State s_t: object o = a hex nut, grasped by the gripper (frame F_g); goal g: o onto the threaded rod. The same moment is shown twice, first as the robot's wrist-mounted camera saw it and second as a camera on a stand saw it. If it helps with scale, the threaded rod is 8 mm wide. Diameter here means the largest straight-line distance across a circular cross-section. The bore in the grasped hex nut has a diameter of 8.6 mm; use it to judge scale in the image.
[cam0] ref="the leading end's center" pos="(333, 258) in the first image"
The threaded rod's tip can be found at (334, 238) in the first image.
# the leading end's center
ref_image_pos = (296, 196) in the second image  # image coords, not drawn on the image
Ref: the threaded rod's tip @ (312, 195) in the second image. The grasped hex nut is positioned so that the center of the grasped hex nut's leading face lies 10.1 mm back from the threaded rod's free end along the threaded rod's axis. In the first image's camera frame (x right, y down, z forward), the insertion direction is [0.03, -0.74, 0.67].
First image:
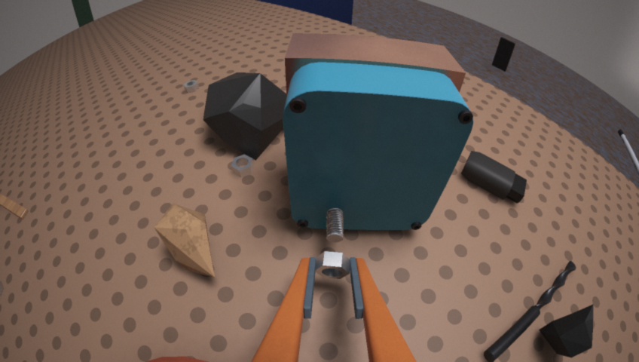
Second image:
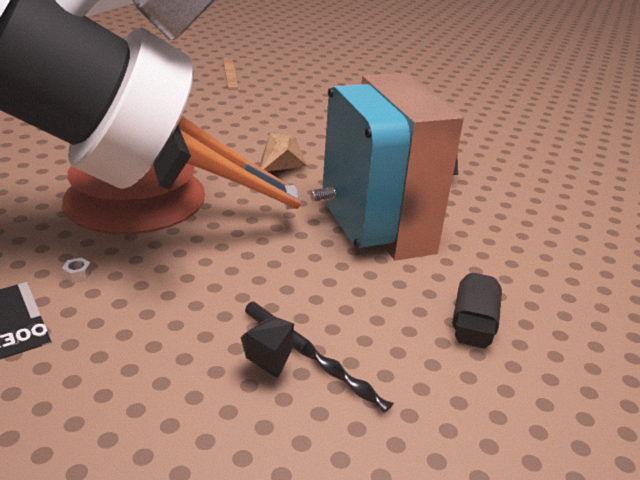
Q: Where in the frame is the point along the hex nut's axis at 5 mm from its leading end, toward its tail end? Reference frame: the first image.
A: (332, 268)
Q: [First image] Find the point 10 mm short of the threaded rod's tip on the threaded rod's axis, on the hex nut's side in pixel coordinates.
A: (334, 258)
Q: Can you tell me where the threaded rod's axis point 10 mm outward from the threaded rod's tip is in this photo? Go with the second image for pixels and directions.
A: (296, 197)
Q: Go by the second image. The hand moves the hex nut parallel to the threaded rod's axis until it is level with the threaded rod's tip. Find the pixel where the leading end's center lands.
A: (311, 195)
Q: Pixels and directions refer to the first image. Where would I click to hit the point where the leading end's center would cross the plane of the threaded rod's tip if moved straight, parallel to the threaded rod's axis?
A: (333, 238)
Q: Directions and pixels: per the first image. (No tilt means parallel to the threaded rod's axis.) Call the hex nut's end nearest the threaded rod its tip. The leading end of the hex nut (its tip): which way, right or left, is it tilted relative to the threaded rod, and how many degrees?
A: Right, 5°
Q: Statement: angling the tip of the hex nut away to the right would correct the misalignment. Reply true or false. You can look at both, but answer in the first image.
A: false
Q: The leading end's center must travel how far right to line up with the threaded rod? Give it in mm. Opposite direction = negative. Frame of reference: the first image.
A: 0.6
